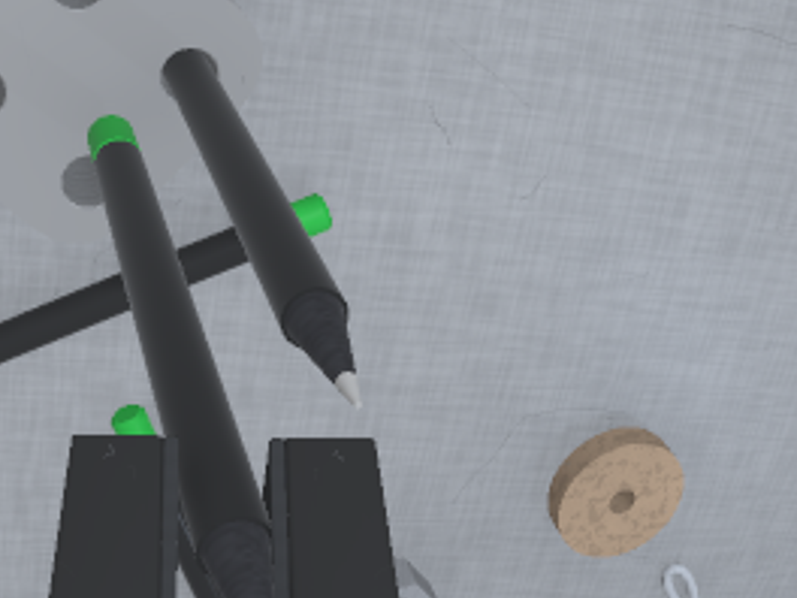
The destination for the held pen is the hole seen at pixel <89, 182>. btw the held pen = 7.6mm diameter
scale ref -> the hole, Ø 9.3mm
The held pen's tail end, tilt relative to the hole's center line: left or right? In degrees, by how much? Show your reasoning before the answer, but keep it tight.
Leading end at (109, 135)
50 mm back along its center line: (151, 272)
If it were straight, that would be at (151, 272)
The difference has a component of 0.0 px right
At about 7.84 px/mm, that's 0.0 / 7.84 = 0.0 mm
Its tail end leans asin(0.0 / 50) = 0° that way
Final answer: 0°
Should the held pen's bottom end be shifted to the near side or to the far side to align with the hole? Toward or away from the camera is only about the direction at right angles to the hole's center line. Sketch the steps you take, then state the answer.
Leading end at (109, 135), hole at (89, 182)
Gap along the axis ≈ 3.2 mm
Pushed straight in, it lands at (107, 128)
Its miss has a component of 47.4 px to the near side
Scale that way ≈ 5.59 px/mm
Offset = 47.4 / 5.59 = 8.5 mm
Final answer: Far side
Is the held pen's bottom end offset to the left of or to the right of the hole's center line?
Right
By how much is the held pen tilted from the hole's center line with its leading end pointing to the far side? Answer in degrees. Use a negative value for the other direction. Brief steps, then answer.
Leading end at (109, 135)
50 mm back along its center line: (151, 272)
If it were straight, that would be at (151, 272)
The difference has a component of 0.0 px to the near side
At about 6.94 px/mm, that's 0.0 / 6.94 = 0.0 mm
Its tail end leans asin(0.0 / 50) = 0° that way
Final answer: 0
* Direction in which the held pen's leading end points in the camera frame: [-0.14, -0.53, 0.84]
